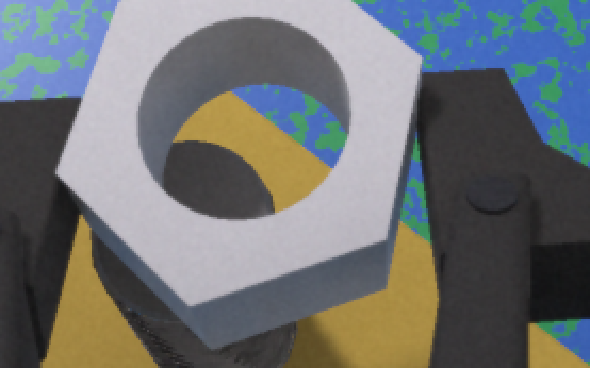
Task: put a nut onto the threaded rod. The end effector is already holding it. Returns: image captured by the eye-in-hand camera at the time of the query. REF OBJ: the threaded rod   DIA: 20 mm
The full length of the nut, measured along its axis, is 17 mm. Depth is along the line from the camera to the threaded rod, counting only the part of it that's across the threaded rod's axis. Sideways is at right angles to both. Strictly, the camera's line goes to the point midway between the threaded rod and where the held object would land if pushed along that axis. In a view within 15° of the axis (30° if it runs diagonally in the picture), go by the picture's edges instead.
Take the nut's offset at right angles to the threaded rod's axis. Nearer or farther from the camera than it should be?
farther
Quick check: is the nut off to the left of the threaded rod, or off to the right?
It's off to the right.
